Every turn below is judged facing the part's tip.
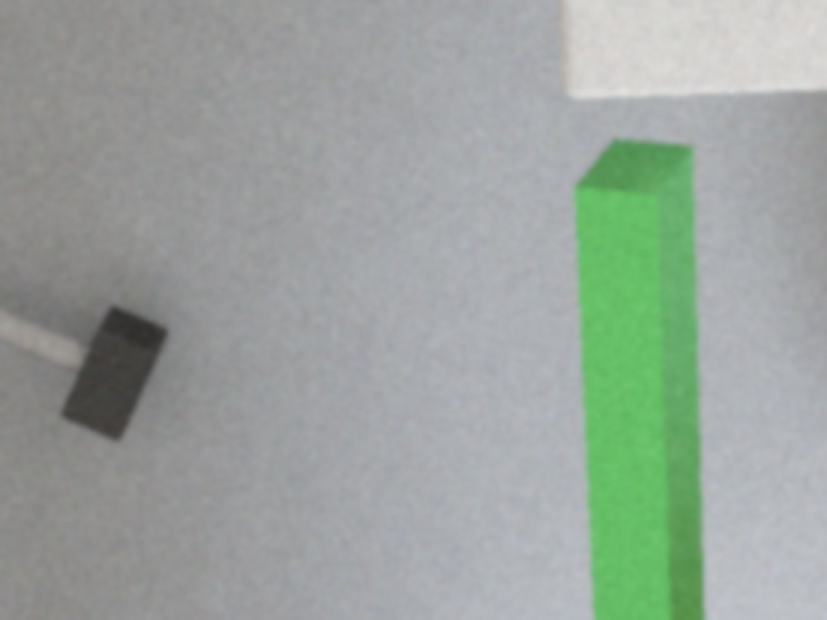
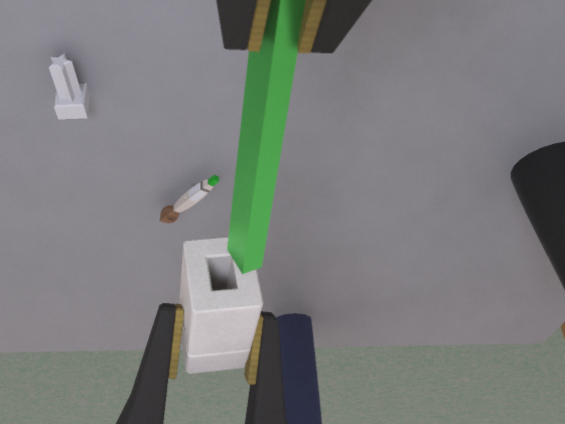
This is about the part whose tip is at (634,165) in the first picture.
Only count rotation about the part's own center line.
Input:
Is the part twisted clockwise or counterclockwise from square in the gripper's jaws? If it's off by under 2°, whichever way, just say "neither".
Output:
Clockwise
